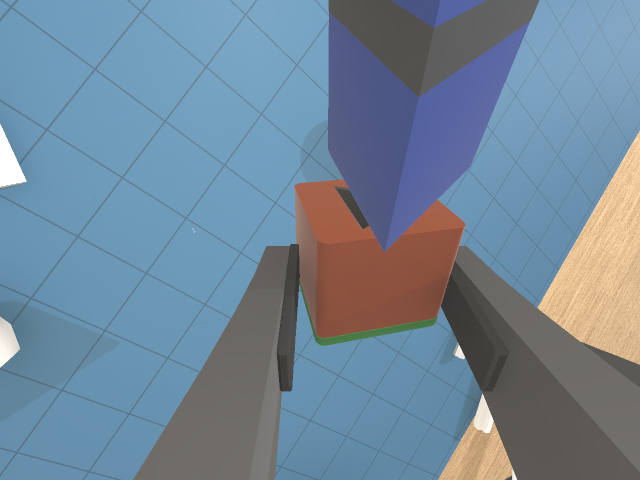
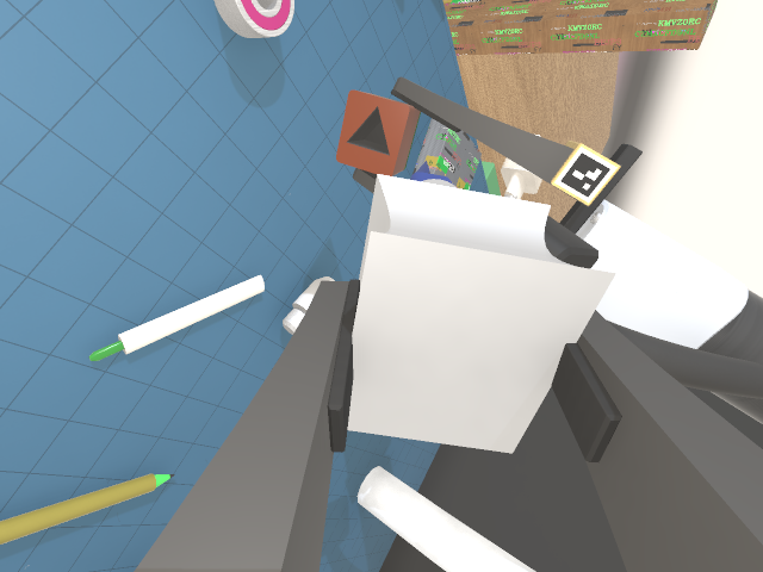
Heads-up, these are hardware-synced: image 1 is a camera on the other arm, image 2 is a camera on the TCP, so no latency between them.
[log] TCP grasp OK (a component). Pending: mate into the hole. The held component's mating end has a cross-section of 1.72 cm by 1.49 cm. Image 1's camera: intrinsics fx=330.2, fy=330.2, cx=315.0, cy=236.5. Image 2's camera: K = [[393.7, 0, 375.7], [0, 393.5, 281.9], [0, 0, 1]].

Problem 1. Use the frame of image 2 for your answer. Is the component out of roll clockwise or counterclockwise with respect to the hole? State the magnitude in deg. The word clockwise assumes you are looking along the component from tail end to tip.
counterclockwise, 3°
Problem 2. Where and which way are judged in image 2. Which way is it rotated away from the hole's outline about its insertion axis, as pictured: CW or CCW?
CCW
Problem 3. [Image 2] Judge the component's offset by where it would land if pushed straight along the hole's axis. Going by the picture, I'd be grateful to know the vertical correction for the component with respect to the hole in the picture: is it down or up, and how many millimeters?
Up, 17.7 mm
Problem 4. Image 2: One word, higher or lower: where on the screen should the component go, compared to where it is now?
higher
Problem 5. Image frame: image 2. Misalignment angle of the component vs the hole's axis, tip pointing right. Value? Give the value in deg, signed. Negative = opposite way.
-14
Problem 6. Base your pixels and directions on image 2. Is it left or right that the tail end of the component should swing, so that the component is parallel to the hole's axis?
left
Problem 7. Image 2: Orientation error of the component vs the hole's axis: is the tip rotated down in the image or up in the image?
up
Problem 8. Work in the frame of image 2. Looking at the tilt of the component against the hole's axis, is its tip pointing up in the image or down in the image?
up
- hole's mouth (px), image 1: (371, 202)
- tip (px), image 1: (392, 188)
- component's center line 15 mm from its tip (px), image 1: (421, 47)
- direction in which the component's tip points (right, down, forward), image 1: [0.02, 0.65, 0.76]
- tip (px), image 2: (420, 184)
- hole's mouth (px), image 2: (371, 134)
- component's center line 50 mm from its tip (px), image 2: (431, 240)
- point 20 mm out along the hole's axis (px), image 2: (356, 136)
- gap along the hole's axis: 17.5 mm
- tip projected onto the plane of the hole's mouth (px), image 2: (427, 179)
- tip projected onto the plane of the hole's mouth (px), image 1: (375, 300)
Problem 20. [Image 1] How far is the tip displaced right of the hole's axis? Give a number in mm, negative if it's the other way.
2.8
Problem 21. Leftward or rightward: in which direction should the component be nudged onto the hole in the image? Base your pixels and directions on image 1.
Leftward
